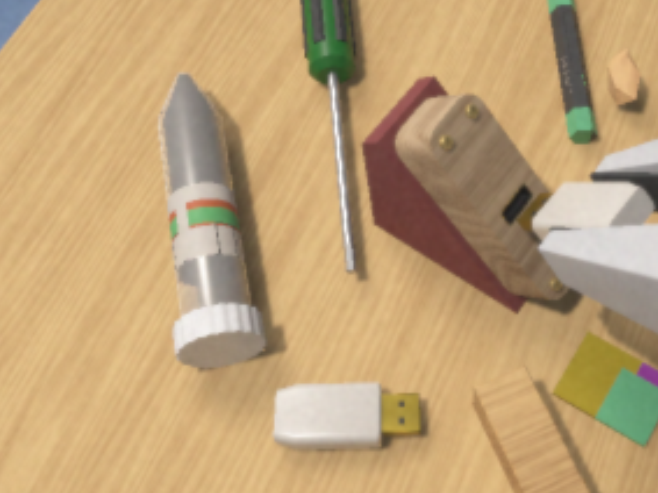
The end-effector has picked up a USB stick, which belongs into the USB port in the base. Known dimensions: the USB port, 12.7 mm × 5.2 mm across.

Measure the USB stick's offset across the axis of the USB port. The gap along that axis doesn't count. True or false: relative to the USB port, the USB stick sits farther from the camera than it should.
True

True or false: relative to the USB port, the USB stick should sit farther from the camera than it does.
False
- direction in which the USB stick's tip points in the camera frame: [-0.51, -0.02, 0.86]

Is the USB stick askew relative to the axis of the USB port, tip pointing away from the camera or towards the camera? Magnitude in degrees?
6° away
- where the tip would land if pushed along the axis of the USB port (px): [521, 211]
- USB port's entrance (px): [516, 204]
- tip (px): [531, 212]

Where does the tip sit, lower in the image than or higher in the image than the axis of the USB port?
lower

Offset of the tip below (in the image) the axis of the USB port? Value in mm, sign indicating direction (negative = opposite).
2
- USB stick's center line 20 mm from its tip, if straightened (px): [579, 214]
